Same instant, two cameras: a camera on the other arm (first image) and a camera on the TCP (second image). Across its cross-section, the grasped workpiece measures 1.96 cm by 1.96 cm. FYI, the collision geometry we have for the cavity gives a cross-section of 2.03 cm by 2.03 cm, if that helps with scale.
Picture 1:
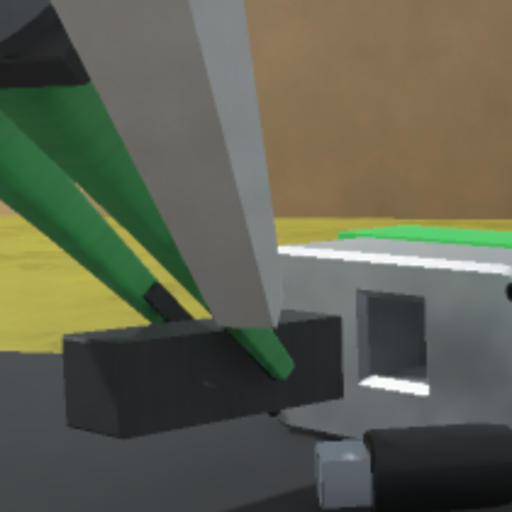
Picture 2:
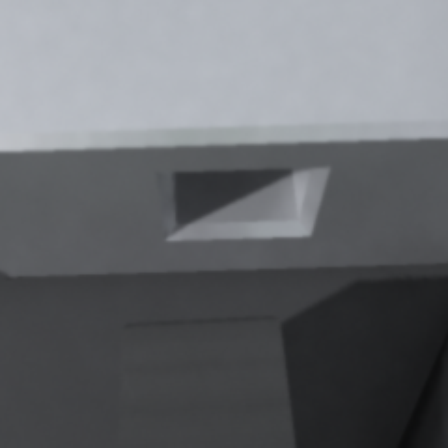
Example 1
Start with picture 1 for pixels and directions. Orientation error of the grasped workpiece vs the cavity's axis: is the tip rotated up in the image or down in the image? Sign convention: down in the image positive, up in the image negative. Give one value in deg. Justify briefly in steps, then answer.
Tip at (316, 352)
50 mm back along its center line: (138, 379)
If it were straight, that would be at (136, 386)
The difference has a component of 6.3 px up in the image
At about 4.74 px/mm, that's 6.3 / 4.74 = 1.3 mm
Its tail end leans asin(1.3 / 50) = 1° that way, so its tip points down in the image
=> 1
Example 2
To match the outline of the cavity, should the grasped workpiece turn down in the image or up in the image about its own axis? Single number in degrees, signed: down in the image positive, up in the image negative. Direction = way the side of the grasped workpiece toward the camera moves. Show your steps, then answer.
Across its tip, its midline runs from (315, 315) to (317, 390)
Matched to the cavity, that would run from (315, 315) to (317, 389)
So it's rolled about 0°
=> 0
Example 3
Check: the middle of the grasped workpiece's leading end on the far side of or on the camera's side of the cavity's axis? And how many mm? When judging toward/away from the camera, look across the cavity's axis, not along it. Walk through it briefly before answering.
Picture 1: tip at (316, 352), cavity at (391, 341)
Picture 2: tip at (201, 341), cavity at (240, 207)
Let g be the gap along the axis, d the offset away from picture 1's camera, and s the offset downward in picture 1
s ≈ -0.6 mm
In picture 1 it looks 17.9 mm out along the axis: 0.73 g + 0.68 d = 17.9
In picture 2 it looks -6.5 mm across the axis (right is positive): -0.99 d + 0.16 s = -6.5
Solving: g = 18.5 mm, d = 6.5 mm
=> 6.5 mm to the far side
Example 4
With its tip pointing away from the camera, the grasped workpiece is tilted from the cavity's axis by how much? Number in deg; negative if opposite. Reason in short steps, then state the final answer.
If it were straight, the grasped workpiece would be seen about 50° from end-on
It's seen about 49° from end-on
Its tail end leans 50 - 49 = 1° towards the camera, so its tip points away from the camera
=> 1
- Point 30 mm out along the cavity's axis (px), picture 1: (297, 359)
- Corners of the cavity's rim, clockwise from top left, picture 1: (361, 297), (419, 304), (421, 386), (364, 377)
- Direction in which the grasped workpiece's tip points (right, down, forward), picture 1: [0.61, -0.14, 0.78]
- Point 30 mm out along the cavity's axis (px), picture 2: (257, 439)
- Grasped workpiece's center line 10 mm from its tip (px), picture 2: (205, 427)
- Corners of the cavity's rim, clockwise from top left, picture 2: (170, 178), (314, 174), (300, 231), (176, 235)
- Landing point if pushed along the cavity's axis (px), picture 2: (198, 211)
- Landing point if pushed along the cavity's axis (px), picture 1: (373, 342)
